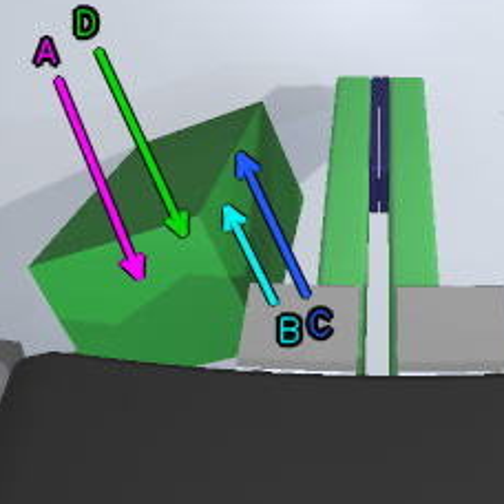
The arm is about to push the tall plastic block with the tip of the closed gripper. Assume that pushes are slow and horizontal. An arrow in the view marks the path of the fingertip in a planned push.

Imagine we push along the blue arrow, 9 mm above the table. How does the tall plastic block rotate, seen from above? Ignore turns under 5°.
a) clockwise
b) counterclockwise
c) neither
b
